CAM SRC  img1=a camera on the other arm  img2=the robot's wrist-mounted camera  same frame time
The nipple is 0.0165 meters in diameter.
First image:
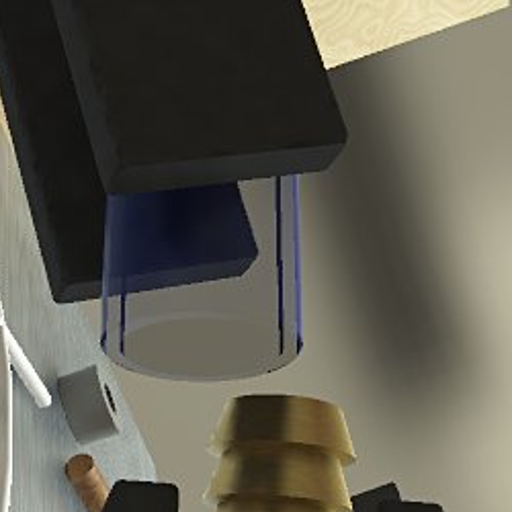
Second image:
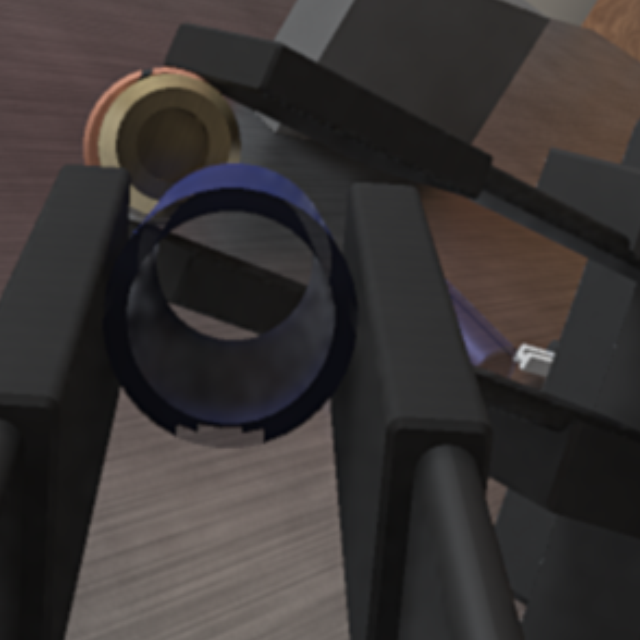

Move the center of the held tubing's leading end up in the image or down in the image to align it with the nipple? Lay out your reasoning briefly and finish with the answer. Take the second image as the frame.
Leading end at (234, 260), nipple at (173, 144)
Gap along the axis ≈ 3.0 mm
Pushed straight on, it lands at (231, 258)
Its miss has a component of 113.7 px down in the image
Scale that way ≈ 9.13 px/mm
Offset = 113.7 / 9.13 = 12.5 mm
Answer: up

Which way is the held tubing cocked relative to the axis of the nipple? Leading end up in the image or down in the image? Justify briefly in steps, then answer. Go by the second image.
Leading end at (234, 260)
30 mm back along its center line: (231, 307)
If it were straight, that would be at (273, 289)
The difference has a component of 17.9 px down in the image
At about 12.08 px/mm, that's 17.9 / 12.08 = 1.5 mm
Its back end leans asin(1.5 / 30) = 3° that way, so its leading end points up in the image
Answer: up

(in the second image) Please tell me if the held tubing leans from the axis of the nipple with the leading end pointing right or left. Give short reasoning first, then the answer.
Leading end at (234, 260)
30 mm back along its center line: (231, 307)
If it were straight, that would be at (273, 289)
The difference has a component of 41.2 px left
At about 11.67 px/mm, that's 41.2 / 11.67 = 3.5 mm
Its back end leans asin(3.5 / 30) = 7° that way, so its leading end points right
Answer: right
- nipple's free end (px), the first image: (284, 408)
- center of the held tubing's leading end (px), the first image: (202, 349)
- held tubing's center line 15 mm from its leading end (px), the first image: (203, 219)
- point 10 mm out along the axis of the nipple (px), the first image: (291, 322)
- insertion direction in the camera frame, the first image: [-0.07, 0.95, -0.31]
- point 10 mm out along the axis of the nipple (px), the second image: (179, 144)
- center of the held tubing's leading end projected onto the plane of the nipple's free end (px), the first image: (199, 377)
